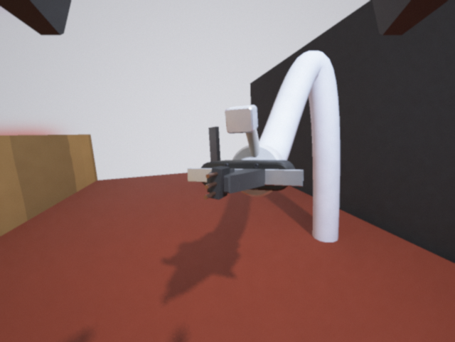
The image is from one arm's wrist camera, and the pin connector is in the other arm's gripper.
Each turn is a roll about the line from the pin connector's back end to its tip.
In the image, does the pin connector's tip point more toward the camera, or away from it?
Toward
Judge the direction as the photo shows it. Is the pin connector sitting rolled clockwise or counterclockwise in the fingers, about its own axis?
Clockwise
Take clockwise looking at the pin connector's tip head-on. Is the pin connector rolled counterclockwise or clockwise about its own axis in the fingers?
Clockwise
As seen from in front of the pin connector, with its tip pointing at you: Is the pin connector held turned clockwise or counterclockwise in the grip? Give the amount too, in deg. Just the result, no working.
7.5 degrees clockwise
